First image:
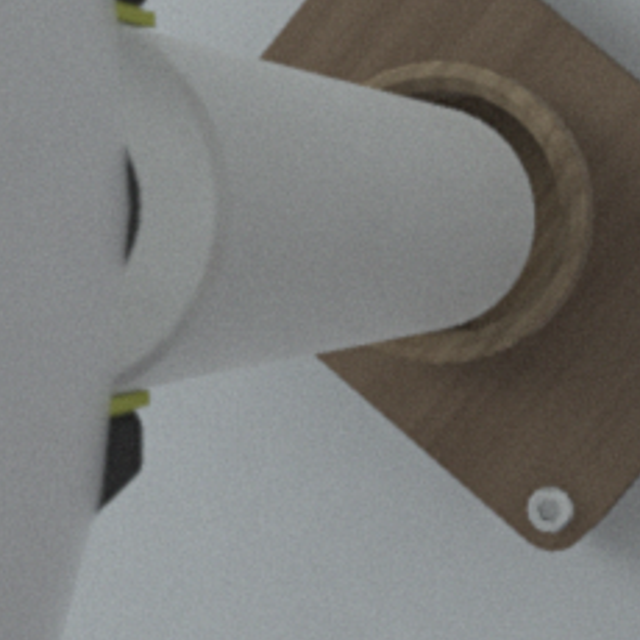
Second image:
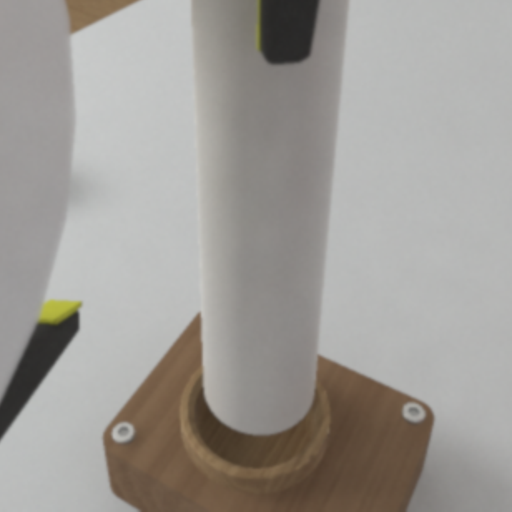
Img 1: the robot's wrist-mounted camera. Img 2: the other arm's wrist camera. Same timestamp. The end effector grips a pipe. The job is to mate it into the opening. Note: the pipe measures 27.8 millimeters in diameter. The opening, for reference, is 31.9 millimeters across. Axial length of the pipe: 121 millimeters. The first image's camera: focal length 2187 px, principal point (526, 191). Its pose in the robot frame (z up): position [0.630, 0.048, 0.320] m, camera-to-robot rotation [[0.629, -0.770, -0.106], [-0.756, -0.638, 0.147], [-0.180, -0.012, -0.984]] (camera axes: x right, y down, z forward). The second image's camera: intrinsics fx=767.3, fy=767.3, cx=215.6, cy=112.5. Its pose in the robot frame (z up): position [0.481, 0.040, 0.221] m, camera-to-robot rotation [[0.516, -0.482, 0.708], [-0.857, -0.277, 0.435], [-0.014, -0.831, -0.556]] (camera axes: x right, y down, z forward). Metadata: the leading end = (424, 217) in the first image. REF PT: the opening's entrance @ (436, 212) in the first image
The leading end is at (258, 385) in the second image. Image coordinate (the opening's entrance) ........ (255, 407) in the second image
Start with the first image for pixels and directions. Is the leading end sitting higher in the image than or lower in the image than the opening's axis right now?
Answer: lower
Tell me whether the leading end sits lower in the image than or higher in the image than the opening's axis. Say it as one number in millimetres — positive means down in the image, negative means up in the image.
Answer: 1
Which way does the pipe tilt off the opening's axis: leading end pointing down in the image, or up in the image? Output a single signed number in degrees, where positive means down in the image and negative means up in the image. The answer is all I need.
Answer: 0
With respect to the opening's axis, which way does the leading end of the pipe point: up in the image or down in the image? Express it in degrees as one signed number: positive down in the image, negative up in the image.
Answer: 0
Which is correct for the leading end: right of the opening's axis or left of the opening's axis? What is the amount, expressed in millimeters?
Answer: right, 1 mm
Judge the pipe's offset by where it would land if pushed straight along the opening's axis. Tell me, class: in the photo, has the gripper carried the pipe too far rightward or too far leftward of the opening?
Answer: It has carried it too far rightward.
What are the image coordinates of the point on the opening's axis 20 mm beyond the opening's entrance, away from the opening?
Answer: (399, 212)
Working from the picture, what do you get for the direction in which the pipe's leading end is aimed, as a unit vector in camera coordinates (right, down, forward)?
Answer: [0.18, 0.02, 0.98]
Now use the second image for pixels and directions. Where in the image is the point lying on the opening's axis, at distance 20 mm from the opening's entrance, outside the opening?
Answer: (256, 357)
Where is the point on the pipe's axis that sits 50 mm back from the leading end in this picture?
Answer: (262, 237)
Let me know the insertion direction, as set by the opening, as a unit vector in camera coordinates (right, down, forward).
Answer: [0.01, 0.83, 0.56]
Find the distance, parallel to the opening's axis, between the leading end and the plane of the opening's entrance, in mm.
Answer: 10 mm
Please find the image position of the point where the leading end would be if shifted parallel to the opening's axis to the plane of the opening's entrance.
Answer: (258, 409)
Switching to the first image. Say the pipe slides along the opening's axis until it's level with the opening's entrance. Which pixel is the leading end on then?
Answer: (441, 217)
